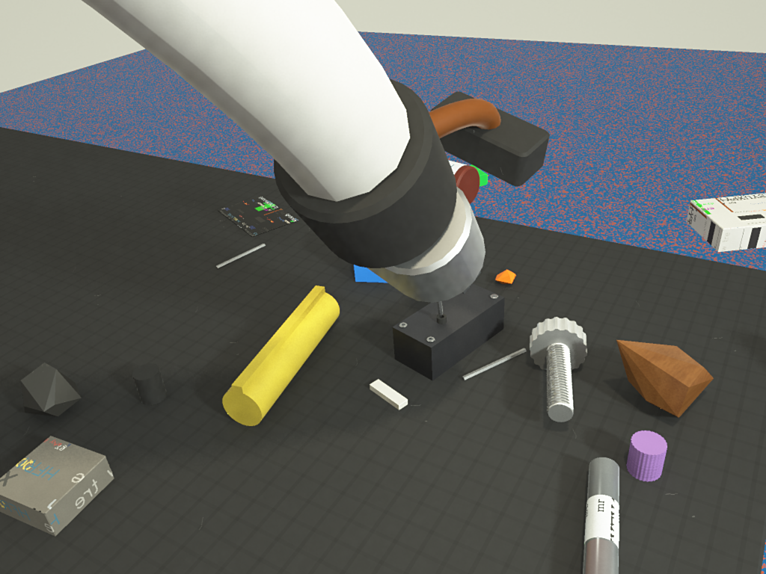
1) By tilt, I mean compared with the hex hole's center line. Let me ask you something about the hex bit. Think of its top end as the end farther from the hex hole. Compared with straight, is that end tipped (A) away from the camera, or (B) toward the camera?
B
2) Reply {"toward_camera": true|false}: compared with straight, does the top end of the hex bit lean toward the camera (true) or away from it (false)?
{"toward_camera": true}
